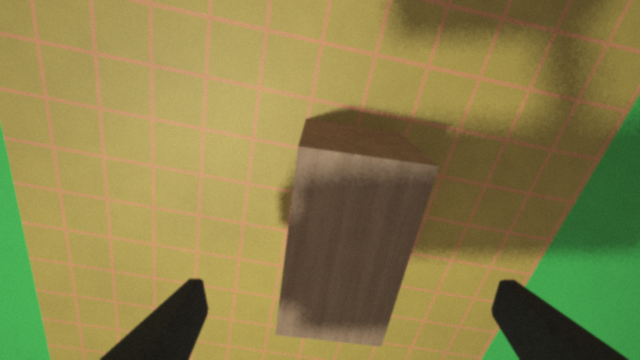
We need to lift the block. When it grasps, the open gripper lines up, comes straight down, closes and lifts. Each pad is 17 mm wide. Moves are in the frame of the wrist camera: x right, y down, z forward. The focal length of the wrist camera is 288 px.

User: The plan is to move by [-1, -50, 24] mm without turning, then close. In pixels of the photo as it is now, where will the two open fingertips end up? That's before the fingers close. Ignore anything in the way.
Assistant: [225, 155] and [457, 156]

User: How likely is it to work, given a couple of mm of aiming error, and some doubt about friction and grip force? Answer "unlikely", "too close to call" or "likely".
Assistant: likely
